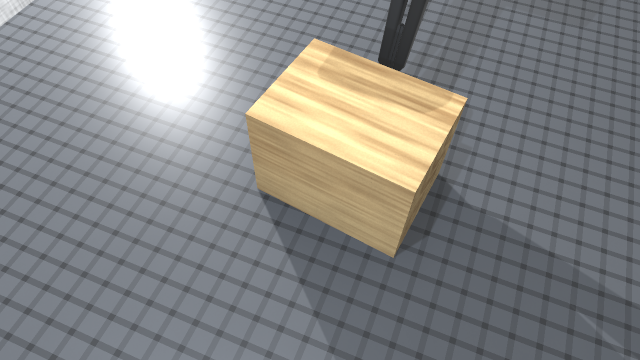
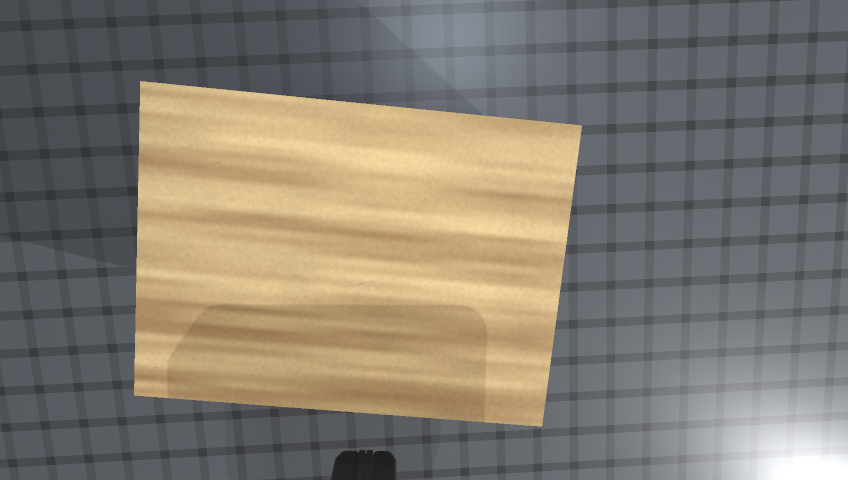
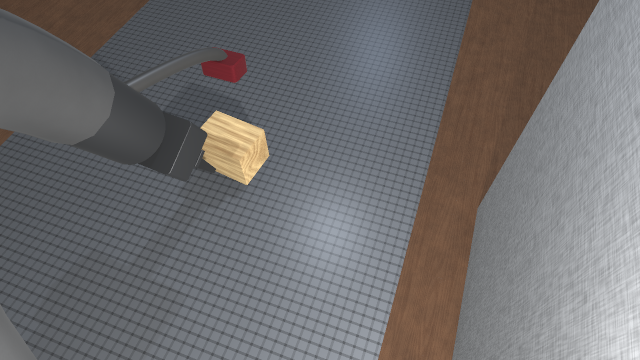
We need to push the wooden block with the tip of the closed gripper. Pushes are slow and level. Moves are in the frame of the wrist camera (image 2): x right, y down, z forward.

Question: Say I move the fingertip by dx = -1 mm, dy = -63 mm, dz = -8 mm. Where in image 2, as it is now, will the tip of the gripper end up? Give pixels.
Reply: (357, 192)

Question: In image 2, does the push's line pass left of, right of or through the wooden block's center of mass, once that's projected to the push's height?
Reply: Through it

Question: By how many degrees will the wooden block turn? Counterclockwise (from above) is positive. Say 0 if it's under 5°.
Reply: 0

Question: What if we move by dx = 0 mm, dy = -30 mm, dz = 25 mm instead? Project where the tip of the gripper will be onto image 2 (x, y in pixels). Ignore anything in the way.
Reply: (376, 318)
